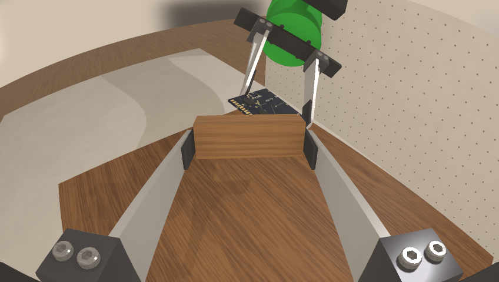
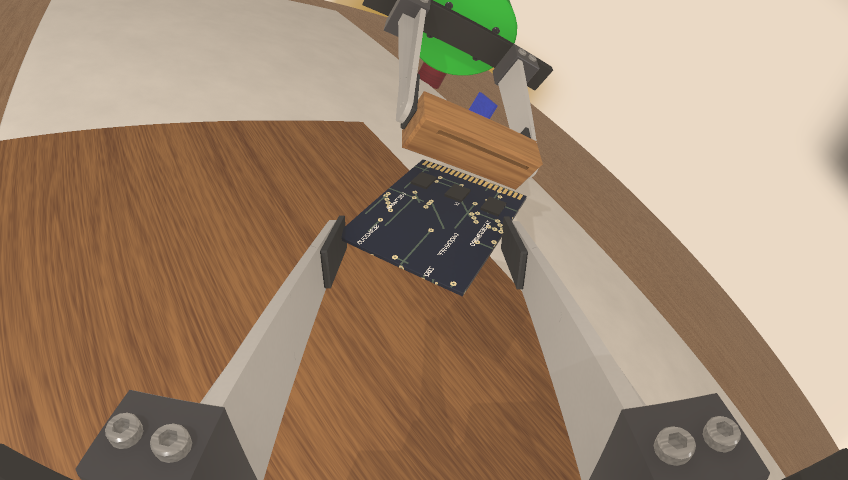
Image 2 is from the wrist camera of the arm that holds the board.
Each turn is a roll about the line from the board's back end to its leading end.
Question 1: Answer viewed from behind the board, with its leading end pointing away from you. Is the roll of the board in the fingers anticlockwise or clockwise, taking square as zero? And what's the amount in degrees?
clockwise, 2.9°

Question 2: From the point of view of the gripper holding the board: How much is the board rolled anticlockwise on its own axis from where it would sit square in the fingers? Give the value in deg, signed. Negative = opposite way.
-2.9
